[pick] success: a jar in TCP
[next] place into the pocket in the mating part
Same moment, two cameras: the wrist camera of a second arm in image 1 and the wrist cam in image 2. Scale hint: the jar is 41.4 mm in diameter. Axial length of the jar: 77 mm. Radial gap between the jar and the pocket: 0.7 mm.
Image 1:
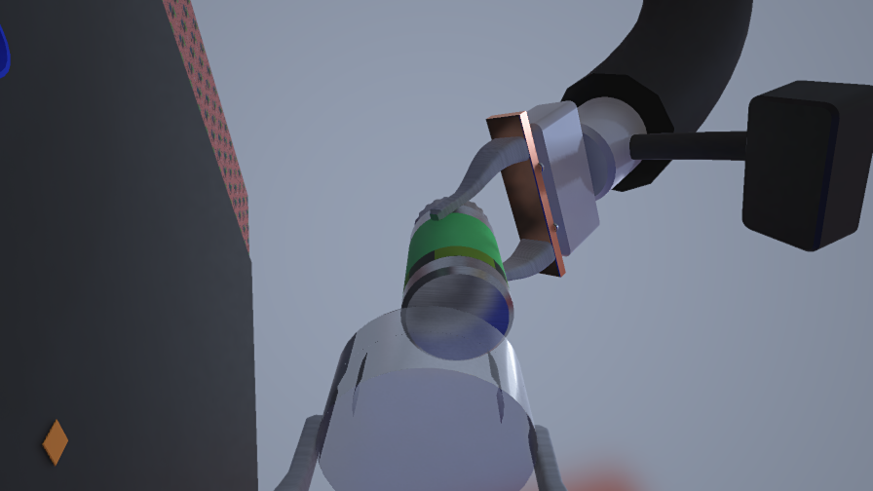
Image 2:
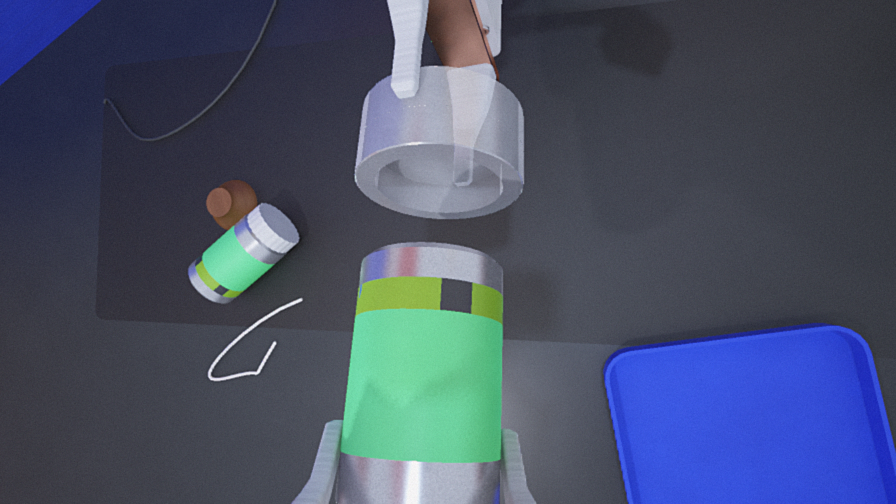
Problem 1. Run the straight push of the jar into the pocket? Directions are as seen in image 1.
Not yet. Shift the jar 10 mm left and 2 mm to the far side. Then push it straight in.
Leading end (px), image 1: (457, 319)
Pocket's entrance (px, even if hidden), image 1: (428, 382)
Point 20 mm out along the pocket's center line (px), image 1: (429, 342)
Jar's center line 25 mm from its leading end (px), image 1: (455, 284)
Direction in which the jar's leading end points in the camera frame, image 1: [0.00, 0.43, -0.90]
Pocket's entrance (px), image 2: (438, 187)
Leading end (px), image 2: (433, 263)
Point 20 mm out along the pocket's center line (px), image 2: (435, 243)
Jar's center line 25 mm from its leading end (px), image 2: (427, 348)
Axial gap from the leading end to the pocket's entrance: 30 mm
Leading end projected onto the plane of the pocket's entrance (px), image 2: (438, 173)
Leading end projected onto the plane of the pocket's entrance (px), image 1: (461, 375)
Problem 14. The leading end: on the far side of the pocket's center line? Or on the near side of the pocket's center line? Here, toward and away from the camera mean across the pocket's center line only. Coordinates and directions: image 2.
Near side
